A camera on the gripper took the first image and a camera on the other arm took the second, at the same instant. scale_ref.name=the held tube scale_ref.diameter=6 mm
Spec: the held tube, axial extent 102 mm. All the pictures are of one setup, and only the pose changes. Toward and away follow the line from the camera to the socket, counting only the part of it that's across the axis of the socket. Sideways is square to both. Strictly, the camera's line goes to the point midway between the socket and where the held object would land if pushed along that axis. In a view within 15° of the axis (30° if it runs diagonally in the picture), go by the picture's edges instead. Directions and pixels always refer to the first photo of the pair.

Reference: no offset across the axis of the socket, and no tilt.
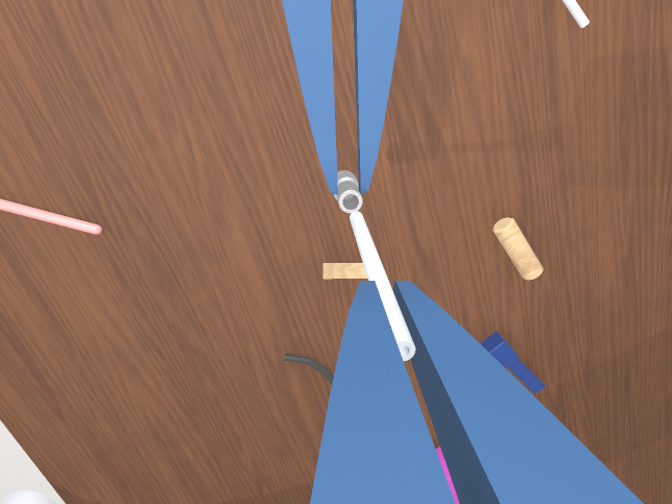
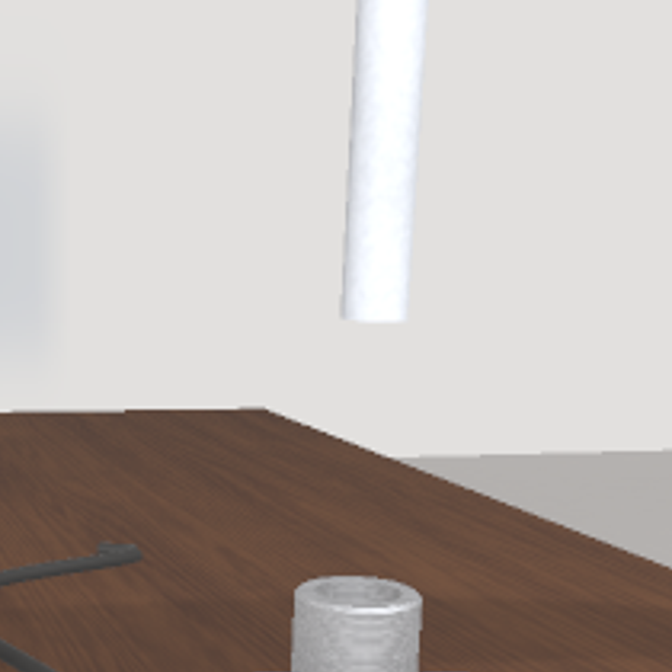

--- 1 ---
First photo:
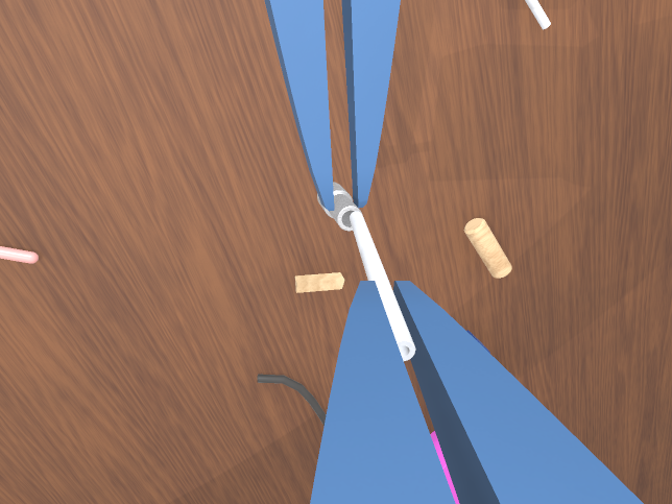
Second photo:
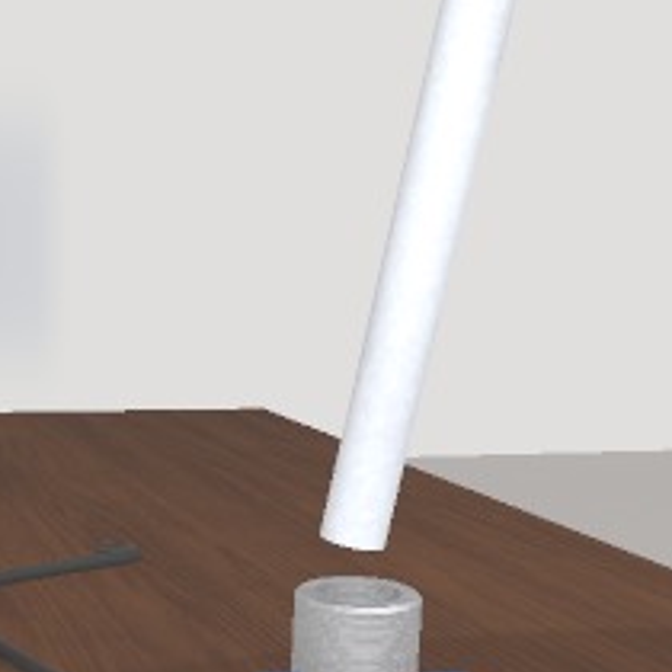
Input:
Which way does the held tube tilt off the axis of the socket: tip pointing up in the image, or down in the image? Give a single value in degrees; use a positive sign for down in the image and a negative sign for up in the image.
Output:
1

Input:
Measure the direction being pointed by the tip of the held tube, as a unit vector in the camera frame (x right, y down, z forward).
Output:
[-0.07, -0.39, 0.92]

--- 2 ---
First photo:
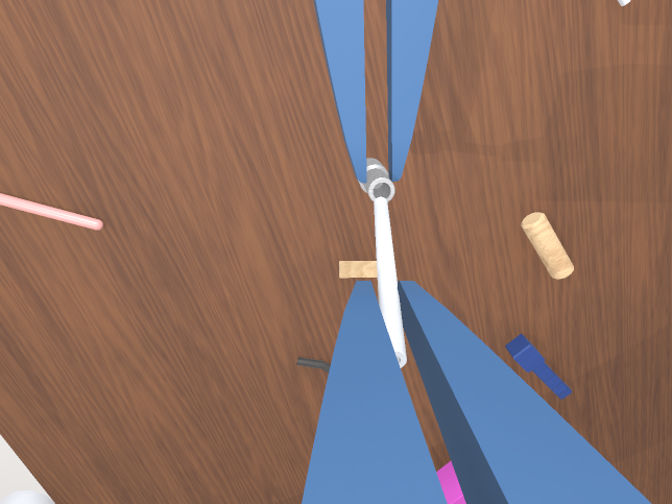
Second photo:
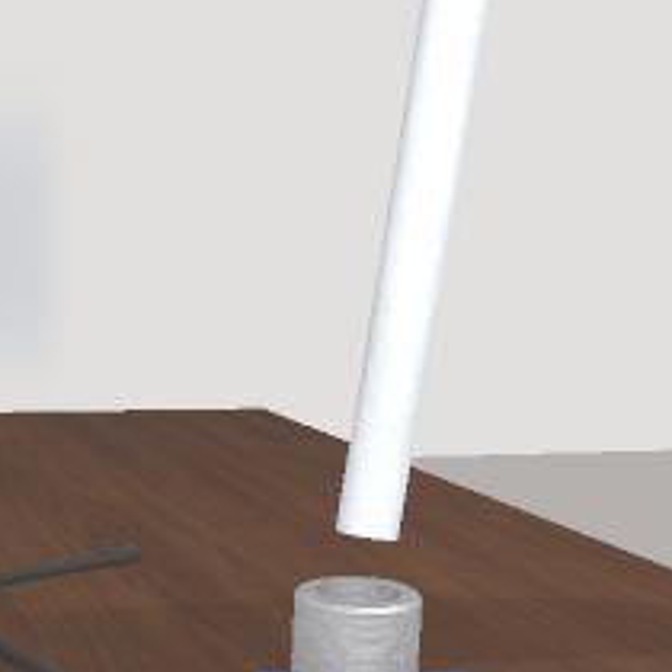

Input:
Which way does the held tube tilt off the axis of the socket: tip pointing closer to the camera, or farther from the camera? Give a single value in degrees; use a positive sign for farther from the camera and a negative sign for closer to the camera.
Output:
-1

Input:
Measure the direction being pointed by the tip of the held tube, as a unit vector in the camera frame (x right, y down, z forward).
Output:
[0.05, -0.47, 0.88]

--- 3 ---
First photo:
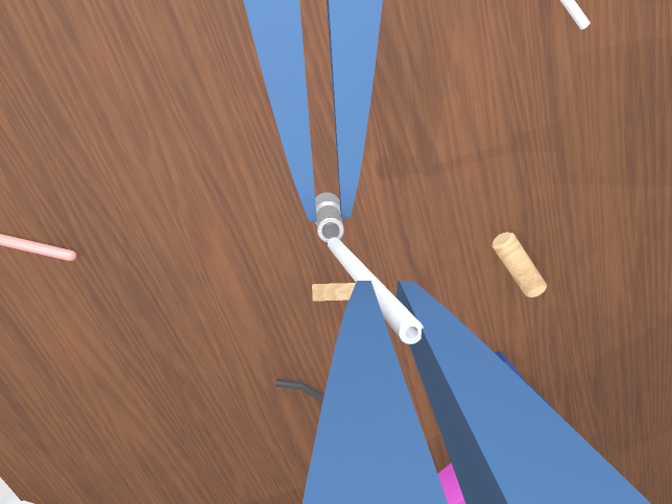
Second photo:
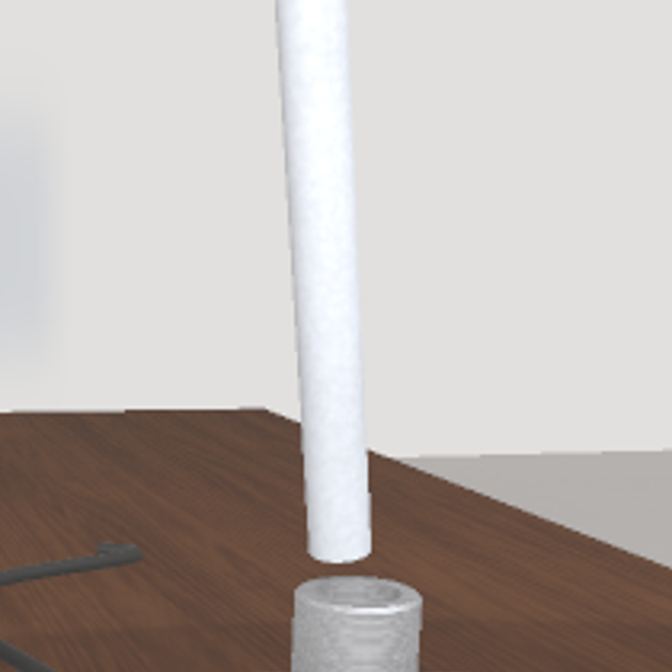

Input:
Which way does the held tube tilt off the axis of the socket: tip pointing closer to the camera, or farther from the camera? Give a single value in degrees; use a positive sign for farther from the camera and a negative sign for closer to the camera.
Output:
8

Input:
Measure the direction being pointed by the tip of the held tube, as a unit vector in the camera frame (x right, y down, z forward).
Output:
[-0.19, -0.23, 0.96]

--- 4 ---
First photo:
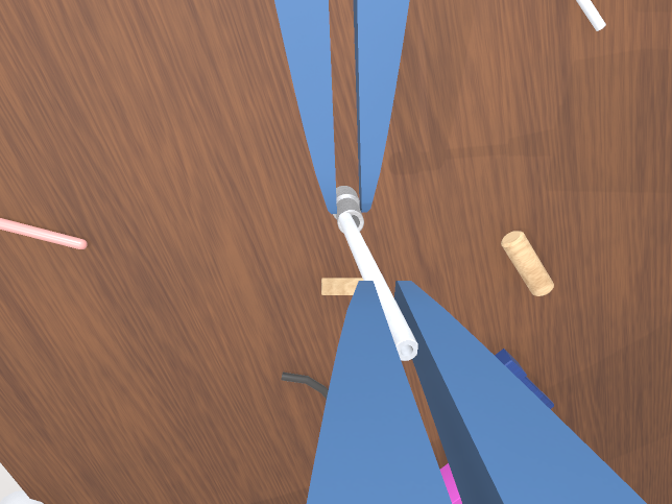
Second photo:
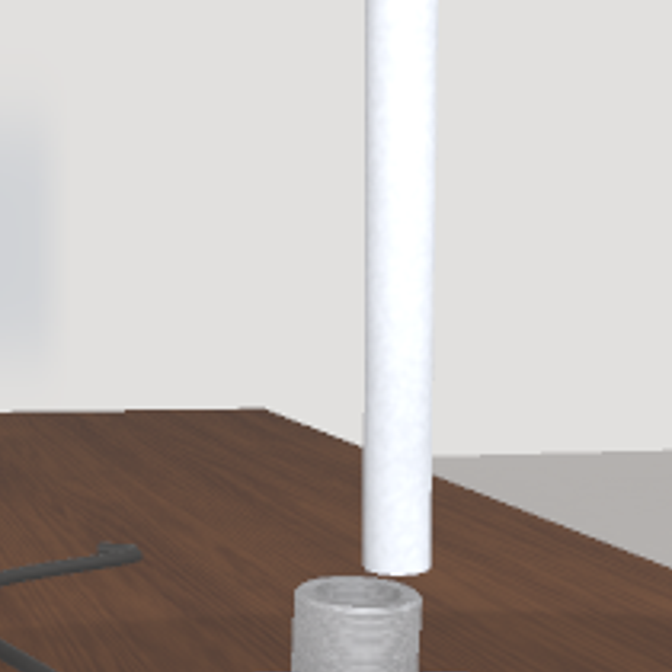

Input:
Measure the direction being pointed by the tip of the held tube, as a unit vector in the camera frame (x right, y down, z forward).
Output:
[-0.13, -0.38, 0.92]

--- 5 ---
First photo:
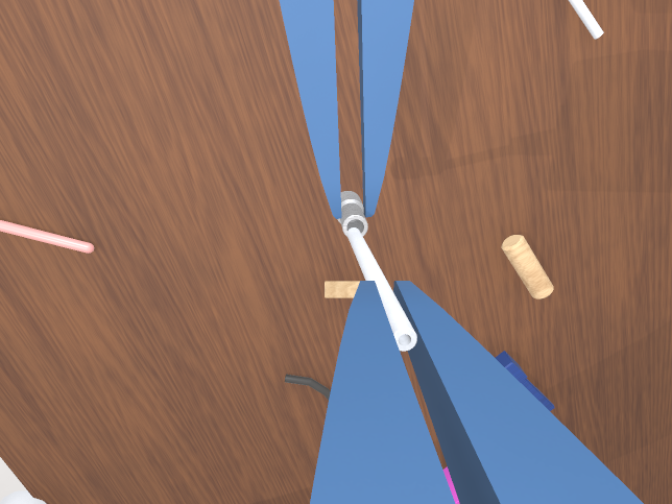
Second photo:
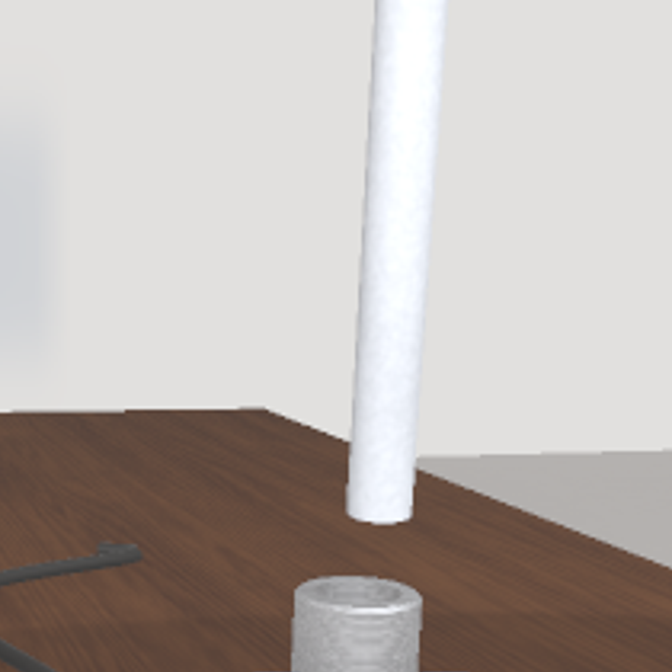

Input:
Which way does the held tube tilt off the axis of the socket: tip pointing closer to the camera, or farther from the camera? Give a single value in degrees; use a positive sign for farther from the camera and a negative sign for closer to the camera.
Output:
5

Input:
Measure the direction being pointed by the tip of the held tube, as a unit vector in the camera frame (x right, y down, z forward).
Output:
[-0.08, -0.29, 0.95]
